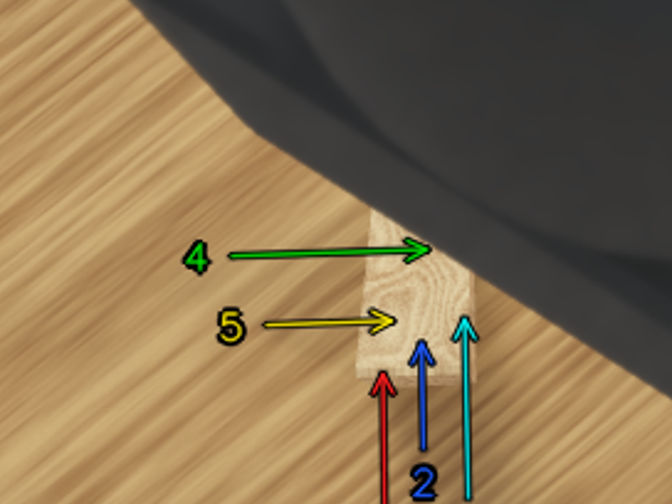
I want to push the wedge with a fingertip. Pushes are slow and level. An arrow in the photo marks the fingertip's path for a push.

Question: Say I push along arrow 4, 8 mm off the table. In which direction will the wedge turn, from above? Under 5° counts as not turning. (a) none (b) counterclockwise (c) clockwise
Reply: c
